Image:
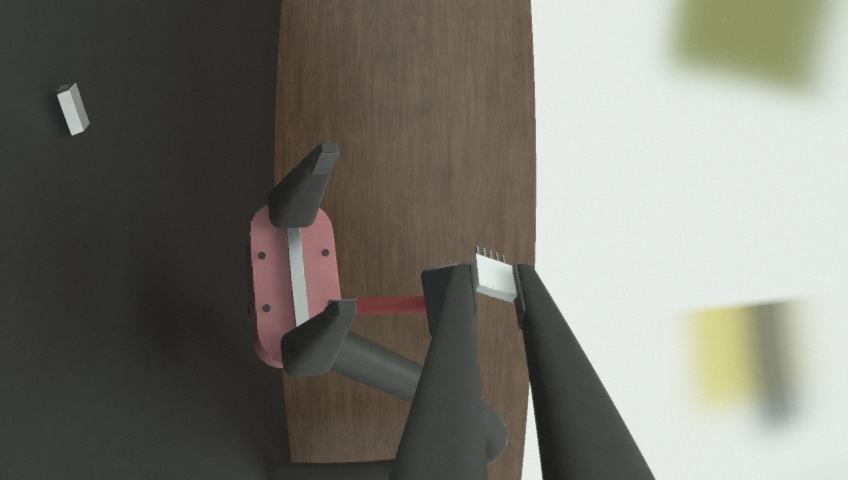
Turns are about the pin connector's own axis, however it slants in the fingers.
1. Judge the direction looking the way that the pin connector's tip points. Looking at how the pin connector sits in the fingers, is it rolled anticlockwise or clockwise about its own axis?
clockwise
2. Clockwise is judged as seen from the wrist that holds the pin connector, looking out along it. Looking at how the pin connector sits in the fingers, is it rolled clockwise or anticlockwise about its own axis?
clockwise
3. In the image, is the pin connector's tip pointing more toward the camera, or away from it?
away
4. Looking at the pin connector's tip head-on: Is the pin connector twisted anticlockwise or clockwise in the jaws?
anticlockwise
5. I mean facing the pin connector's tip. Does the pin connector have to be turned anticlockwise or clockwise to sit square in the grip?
clockwise
